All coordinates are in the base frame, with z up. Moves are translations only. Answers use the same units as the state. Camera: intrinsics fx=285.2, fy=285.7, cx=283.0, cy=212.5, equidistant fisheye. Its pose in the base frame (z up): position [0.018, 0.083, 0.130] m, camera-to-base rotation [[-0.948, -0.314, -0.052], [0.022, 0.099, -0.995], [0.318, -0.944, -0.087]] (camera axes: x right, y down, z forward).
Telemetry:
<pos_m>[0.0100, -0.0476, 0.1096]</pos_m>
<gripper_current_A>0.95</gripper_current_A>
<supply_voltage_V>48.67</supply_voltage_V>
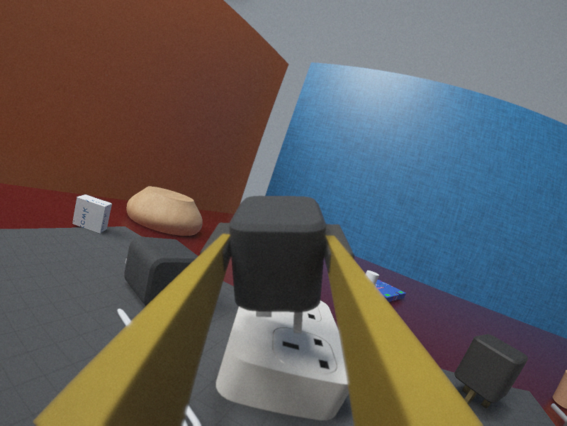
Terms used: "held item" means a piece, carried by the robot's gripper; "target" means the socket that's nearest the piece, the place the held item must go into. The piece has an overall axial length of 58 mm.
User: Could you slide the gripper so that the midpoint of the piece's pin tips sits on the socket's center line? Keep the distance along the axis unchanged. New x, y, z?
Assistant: [-0.0082, -0.0419, 0.1096]
